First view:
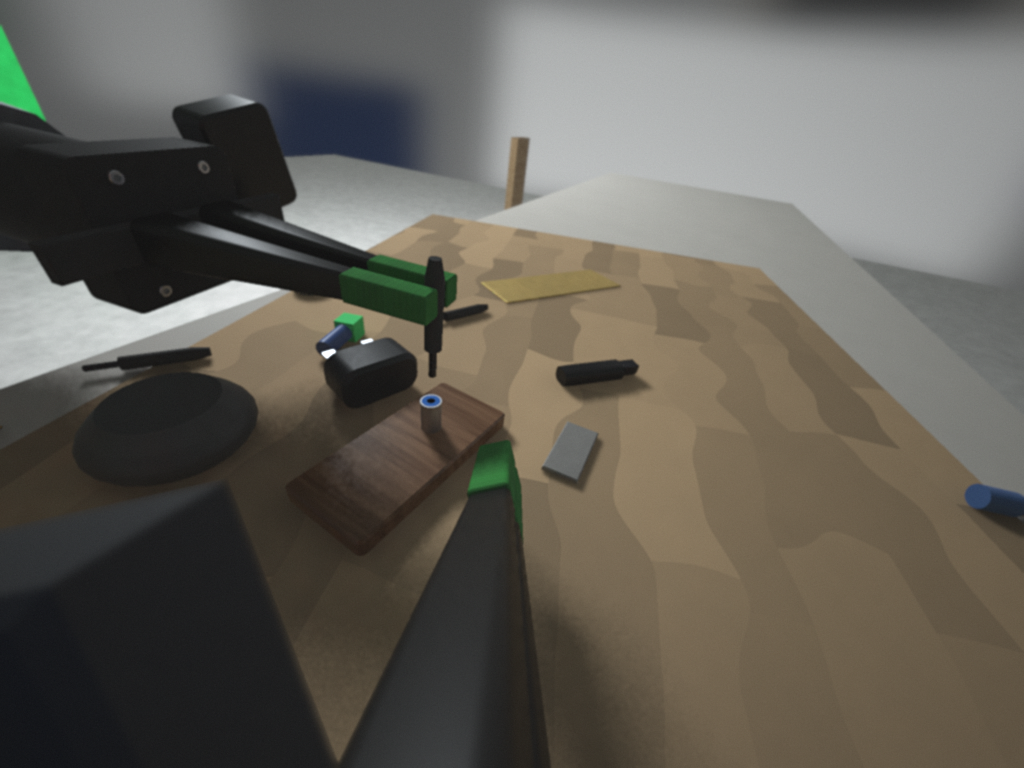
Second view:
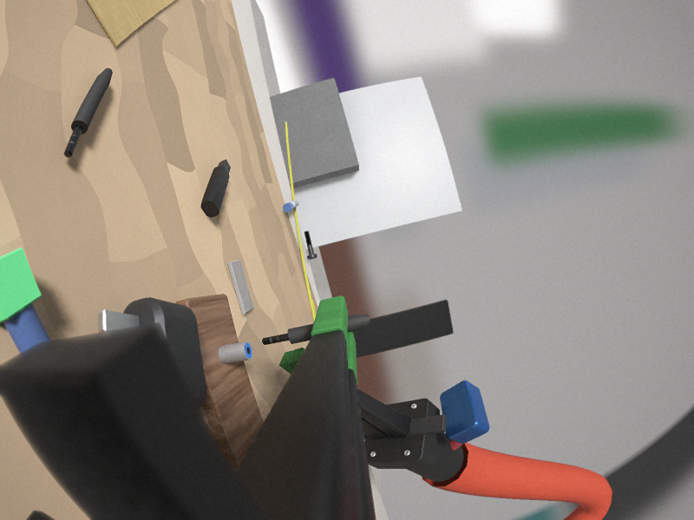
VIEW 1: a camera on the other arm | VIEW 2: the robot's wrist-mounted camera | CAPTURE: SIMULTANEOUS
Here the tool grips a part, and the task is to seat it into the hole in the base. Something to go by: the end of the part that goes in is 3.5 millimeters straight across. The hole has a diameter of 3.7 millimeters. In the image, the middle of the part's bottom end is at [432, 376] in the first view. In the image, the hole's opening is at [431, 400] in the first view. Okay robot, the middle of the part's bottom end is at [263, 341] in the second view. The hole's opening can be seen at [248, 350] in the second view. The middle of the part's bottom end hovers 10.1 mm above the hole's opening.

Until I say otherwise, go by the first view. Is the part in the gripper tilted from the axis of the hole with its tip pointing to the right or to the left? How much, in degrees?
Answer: 1° left
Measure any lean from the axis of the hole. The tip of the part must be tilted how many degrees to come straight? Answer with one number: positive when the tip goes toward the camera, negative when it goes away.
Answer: +2°
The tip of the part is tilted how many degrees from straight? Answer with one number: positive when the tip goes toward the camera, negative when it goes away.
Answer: -2°
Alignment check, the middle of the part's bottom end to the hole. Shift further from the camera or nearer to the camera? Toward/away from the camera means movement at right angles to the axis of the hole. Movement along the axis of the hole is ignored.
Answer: Nearer
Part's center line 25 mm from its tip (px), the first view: [433, 324]
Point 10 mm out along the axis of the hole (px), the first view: [430, 382]
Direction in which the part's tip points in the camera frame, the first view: [-0.14, 0.80, 0.59]
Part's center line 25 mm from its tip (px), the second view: [312, 331]
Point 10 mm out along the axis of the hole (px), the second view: [266, 347]
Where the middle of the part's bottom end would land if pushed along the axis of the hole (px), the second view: [244, 345]
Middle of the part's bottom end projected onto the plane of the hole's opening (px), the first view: [432, 395]
